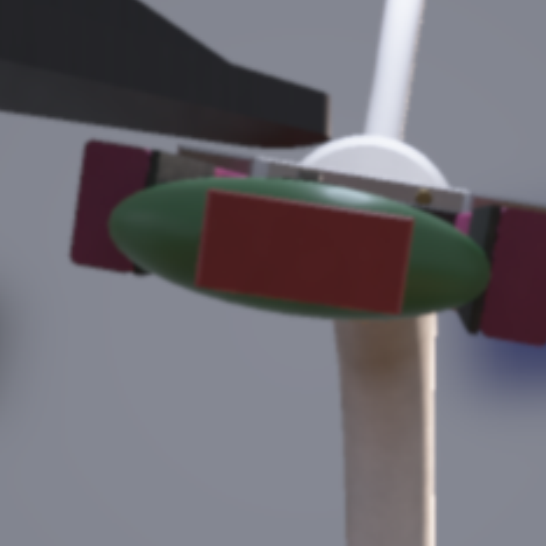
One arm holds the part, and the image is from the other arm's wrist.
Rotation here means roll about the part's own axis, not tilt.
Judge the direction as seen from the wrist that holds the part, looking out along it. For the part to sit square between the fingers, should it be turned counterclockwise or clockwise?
Counterclockwise
